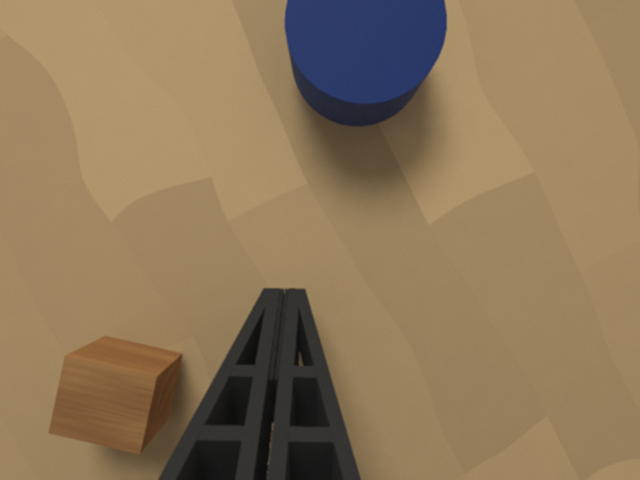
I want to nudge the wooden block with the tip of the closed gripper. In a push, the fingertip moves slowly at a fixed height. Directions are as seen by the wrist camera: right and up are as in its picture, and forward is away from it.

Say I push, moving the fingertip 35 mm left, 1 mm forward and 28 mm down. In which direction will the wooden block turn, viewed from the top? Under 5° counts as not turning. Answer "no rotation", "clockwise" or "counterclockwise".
clockwise

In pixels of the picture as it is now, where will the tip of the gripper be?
(161, 409)

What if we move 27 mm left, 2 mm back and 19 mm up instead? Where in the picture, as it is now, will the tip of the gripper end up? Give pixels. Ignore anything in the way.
(186, 243)
